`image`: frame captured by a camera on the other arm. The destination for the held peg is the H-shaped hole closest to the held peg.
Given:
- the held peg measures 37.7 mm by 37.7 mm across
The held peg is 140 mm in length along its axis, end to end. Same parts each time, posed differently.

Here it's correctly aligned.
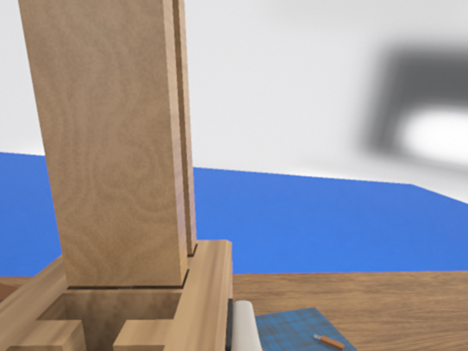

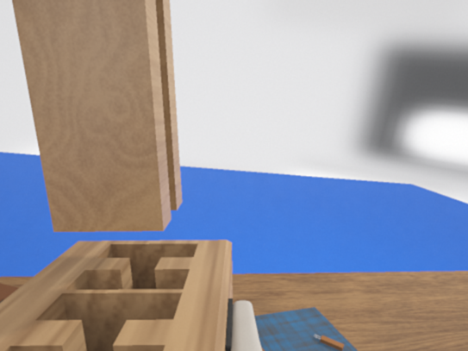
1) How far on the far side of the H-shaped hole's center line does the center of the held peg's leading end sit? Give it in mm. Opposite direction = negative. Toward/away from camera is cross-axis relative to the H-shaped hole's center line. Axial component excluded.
11

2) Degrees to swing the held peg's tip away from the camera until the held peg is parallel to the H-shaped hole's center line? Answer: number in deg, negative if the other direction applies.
-0.1

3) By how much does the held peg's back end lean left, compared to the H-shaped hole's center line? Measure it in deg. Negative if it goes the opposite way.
0.1

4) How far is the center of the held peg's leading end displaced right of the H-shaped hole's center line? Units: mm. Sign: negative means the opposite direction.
-4
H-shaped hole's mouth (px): [141, 263]
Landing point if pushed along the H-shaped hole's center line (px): [131, 253]
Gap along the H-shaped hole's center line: 17 mm

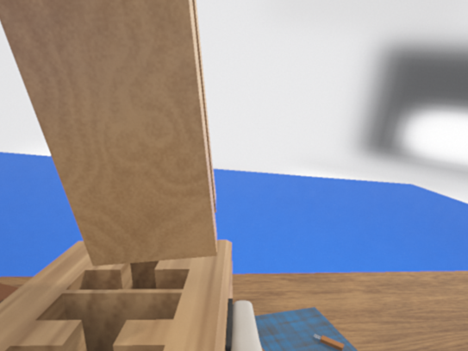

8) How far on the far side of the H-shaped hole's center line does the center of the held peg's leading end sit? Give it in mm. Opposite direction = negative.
-8

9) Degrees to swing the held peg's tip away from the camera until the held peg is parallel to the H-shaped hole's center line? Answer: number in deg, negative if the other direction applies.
-14.5

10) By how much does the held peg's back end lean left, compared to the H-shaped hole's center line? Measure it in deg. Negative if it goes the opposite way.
6.5

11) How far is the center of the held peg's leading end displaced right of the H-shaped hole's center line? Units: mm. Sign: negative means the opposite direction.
9
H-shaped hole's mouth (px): [141, 263]
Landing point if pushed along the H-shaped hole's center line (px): [166, 269]
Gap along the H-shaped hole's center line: 17 mm

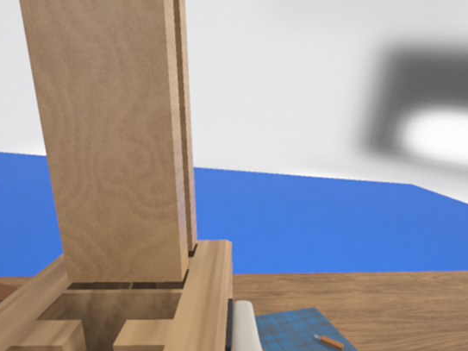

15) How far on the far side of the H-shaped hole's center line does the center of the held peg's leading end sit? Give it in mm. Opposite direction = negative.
0

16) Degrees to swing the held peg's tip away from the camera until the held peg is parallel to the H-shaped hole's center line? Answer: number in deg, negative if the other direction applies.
-0.2

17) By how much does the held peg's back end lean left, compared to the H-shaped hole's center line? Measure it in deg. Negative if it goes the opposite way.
0.1

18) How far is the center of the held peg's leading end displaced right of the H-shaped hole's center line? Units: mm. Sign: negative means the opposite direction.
0
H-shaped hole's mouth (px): [141, 263]
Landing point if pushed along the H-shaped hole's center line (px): [142, 262]
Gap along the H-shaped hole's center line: 2 mm
